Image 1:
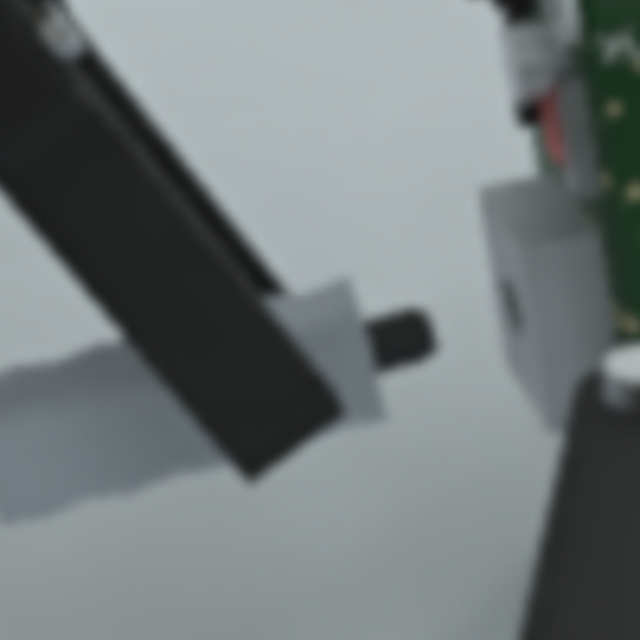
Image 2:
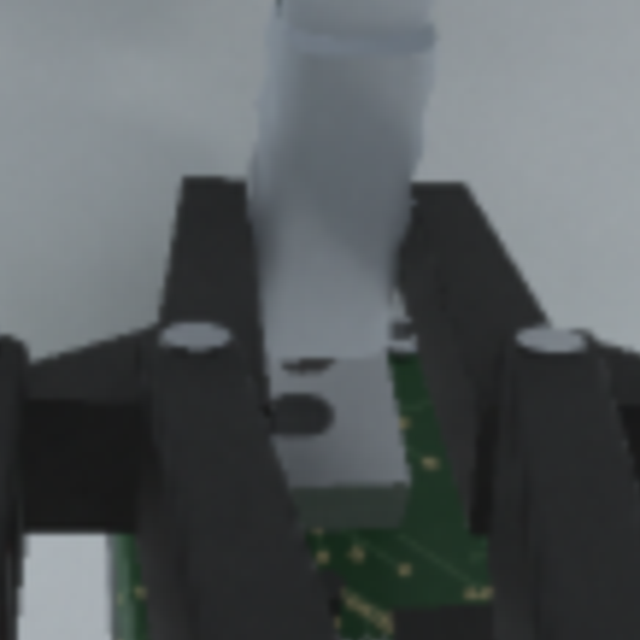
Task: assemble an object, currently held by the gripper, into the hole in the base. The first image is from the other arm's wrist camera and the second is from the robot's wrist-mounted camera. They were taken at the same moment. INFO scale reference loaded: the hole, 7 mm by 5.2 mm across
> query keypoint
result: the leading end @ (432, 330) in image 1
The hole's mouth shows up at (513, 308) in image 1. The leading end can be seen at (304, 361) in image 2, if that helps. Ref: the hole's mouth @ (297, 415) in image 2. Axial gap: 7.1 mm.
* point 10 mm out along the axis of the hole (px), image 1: (399, 334)
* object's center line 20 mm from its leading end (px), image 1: (202, 393)
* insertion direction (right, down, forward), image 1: [0.95, -0.19, 0.27]
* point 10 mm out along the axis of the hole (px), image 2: (305, 343)
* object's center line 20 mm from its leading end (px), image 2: (330, 192)
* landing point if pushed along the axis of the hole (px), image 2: (298, 412)
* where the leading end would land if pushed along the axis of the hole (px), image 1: (513, 311)
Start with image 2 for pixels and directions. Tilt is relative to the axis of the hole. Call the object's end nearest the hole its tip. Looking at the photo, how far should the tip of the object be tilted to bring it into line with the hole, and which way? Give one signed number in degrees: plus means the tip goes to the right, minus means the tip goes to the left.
2°
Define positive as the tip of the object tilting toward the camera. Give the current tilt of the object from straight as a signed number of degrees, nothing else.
4
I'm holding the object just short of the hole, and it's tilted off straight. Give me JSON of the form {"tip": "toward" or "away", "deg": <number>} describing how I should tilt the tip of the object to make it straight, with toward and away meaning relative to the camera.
{"tip": "away", "deg": 4}
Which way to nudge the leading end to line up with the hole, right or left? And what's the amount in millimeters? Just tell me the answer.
0 mm
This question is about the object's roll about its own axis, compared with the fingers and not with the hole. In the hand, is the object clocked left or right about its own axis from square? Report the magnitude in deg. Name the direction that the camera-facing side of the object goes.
6° right
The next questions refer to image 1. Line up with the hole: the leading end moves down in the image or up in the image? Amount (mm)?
0 mm
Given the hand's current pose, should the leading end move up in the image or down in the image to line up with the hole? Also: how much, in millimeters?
0 mm
